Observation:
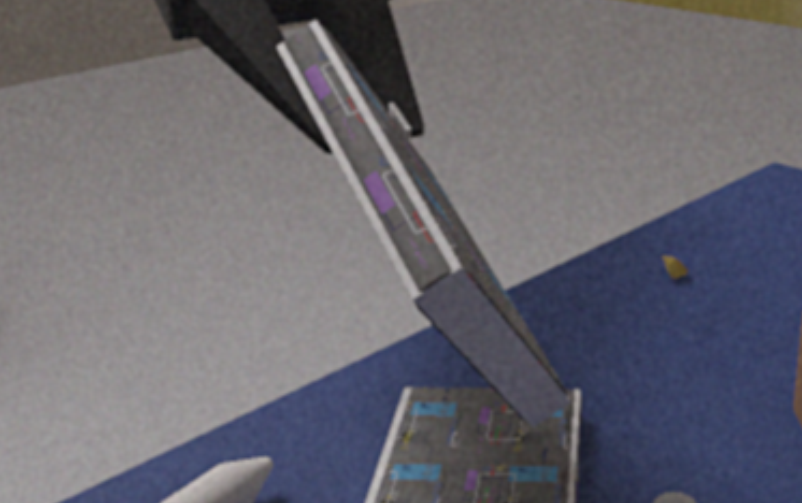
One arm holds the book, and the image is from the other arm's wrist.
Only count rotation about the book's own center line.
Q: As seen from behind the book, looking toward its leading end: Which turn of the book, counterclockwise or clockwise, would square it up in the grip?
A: counterclockwise

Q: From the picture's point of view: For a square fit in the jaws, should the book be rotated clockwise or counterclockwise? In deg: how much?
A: clockwise, 30.0°
